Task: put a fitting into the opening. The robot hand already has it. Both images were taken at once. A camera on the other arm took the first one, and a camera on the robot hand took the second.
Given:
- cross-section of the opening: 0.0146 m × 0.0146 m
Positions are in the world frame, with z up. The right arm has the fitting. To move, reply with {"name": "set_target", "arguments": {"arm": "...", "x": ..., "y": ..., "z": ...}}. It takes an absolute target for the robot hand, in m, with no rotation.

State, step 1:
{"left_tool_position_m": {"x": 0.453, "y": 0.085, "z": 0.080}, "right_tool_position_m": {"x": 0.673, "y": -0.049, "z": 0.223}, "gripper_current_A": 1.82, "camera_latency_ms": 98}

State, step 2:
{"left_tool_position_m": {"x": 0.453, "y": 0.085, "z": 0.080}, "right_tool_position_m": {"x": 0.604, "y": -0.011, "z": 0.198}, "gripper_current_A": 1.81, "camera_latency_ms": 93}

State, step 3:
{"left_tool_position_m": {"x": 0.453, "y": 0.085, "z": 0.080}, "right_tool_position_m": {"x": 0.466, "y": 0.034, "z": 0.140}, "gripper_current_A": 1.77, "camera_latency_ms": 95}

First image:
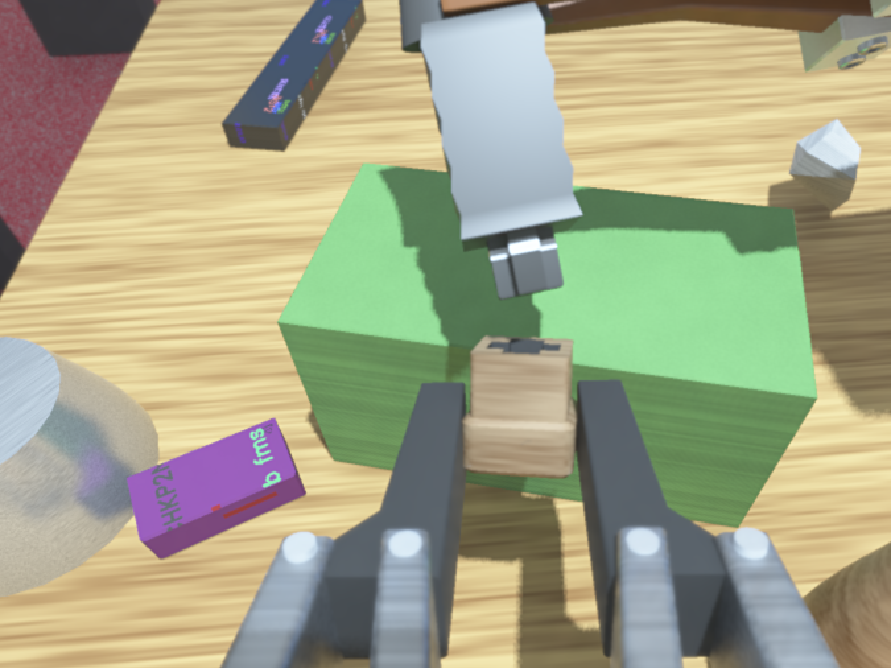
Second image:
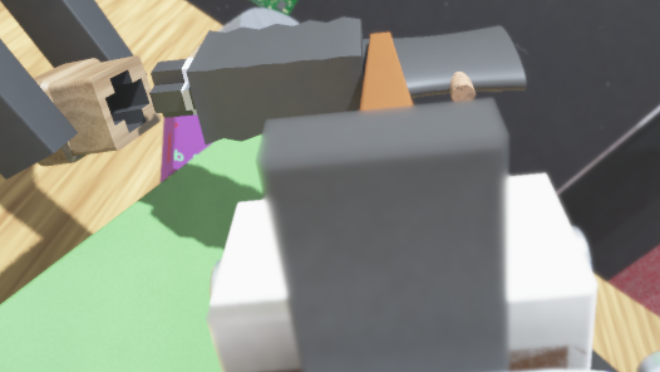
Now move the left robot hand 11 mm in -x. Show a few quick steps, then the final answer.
Now at {"x": 0.453, "y": 0.085, "z": 0.080}
Move by {"x": -0.011, "y": 0.000, "z": 0.000}
x: 0.453 - 0.011 = 0.442
y: 0.085 + 0.000 = 0.085
z: 0.080 + 0.000 = 0.080
Final answer: {"name": "set_target", "arguments": {"arm": "left", "x": 0.442, "y": 0.085, "z": 0.080}}
